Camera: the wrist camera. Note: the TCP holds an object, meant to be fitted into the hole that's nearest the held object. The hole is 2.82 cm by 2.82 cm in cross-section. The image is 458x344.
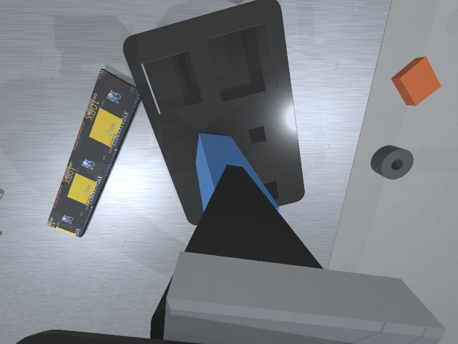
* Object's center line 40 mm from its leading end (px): [220, 170]
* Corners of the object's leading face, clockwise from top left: [200, 134], [228, 137], [224, 163], [197, 161]
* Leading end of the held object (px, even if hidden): [212, 149]
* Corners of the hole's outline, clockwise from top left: [174, 140], [205, 132], [213, 161], [184, 169]

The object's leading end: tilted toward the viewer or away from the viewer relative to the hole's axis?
Toward
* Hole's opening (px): [194, 151]

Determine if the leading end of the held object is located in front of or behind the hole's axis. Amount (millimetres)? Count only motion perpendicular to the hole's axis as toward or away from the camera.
In front, 8 mm
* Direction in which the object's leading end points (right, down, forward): [-0.21, -0.45, 0.87]
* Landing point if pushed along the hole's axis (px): [212, 147]
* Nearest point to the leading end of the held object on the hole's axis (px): [193, 153]

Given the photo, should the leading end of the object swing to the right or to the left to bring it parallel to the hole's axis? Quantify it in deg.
Right, 11°

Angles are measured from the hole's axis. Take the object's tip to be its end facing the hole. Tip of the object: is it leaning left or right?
Left.

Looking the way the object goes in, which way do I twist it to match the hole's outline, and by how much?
Counterclockwise, 23°

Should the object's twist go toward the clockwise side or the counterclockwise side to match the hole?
counterclockwise
